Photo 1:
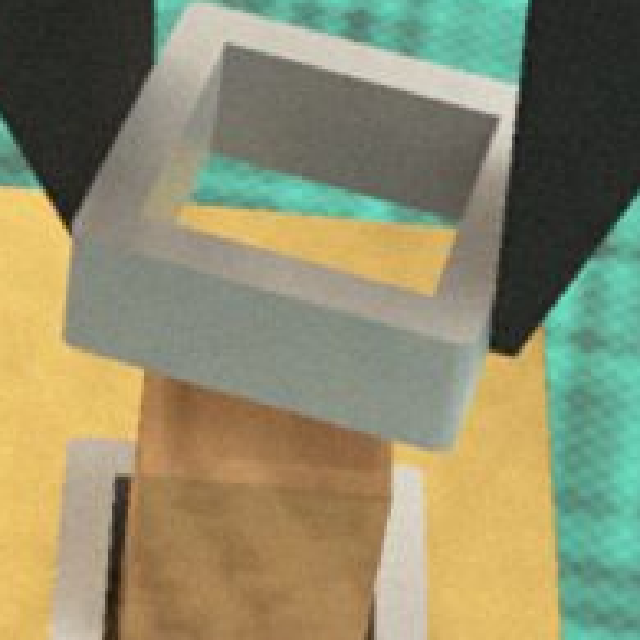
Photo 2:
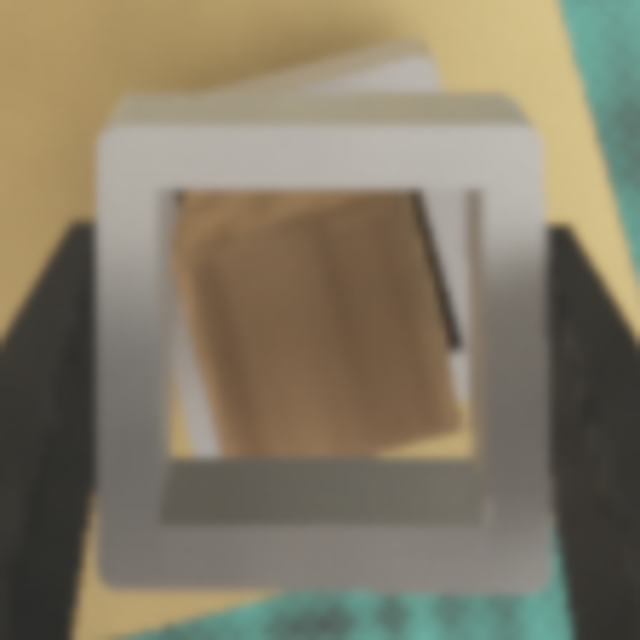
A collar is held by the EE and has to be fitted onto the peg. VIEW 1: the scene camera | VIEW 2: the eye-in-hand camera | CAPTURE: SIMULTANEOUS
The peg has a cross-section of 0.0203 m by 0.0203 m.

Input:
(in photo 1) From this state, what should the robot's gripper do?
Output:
Roll the collar 15 degrees counterclockwise, as seen from its rear end. Shift the collar 1.4 mm left and 5.8 mm closer to the camera. Then slide it straight on.
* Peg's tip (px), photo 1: (271,386)
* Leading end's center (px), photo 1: (305,275)
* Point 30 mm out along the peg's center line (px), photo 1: (314,103)
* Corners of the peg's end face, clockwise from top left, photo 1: (168,304), (377,324), (378,472), (159,452)
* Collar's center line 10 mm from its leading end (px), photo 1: (322,182)
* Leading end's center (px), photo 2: (319,302)
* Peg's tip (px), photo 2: (315,346)
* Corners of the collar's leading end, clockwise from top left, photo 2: (114,92), (520,91), (529,517), (113,515)
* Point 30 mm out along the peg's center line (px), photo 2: (313,508)
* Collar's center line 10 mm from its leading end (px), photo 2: (320,346)
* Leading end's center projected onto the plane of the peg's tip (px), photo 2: (319,272)
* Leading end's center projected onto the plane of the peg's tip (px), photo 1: (294,342)
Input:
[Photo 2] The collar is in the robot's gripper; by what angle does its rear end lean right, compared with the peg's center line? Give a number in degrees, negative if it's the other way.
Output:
1
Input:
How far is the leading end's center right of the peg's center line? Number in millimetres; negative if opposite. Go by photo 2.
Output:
0.3
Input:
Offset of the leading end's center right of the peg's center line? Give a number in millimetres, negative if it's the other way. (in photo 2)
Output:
0.3
